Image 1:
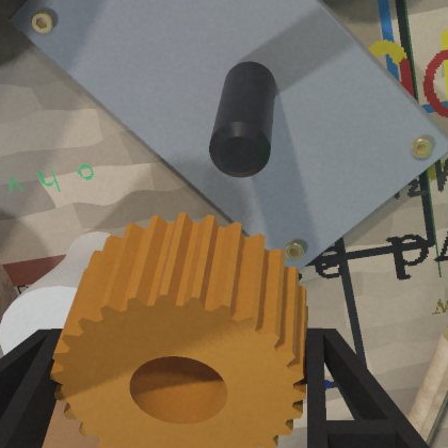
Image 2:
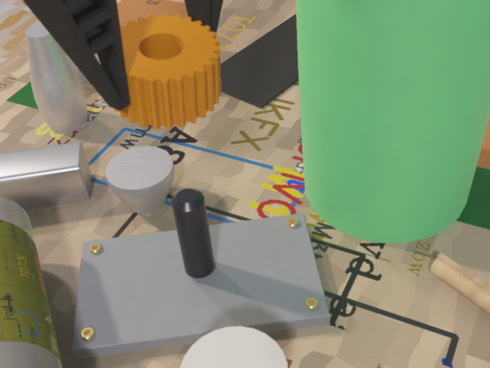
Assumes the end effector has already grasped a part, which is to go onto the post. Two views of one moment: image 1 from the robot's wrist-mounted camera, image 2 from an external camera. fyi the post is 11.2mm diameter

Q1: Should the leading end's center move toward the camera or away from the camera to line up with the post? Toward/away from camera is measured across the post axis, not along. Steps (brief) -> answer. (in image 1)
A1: Image 1: leading end at [194, 304], post at [239, 154]
Image 2: leading end at [165, 92], post at [186, 195]
Let g be the gap along the axis, d the offset away from image 1's camera, and s the offset to the right in image 1
s ≈ -2.6 mm
In image 1 it looks 21.2 mm out along the axis: 0.42 g + 0.91 d + 0.02 s = 21.2
In image 2 it looks 29.6 mm out along the axis: 0.74 g - 0.57 d + 0.34 s = 29.6
Solving: g = 43.7 mm, d = 3.2 mm
So: toward
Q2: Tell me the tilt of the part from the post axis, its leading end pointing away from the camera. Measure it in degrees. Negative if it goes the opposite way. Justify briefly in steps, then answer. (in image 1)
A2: Leading end at [194, 304]
10 mm back along its center line: [184, 357]
If it were straight, that would be at [185, 350]
The difference has a component of 8.0 px away from the camera
At about 6.28 px/mm, that's 8.0 / 6.28 = 1.3 mm
Its rear end leans asin(1.3 / 10) = 7° that way, so its leading end points toward the camera
So: -7
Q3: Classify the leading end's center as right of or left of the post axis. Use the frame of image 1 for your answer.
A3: left
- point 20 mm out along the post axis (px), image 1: [230, 207]
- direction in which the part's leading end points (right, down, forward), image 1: [0.02, -0.57, 0.82]
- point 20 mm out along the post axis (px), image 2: [178, 148]
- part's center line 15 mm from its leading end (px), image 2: [161, 48]
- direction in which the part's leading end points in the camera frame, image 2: [-0.02, 0.68, 0.73]
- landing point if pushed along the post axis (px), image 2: [186, 204]
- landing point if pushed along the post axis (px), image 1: [221, 167]
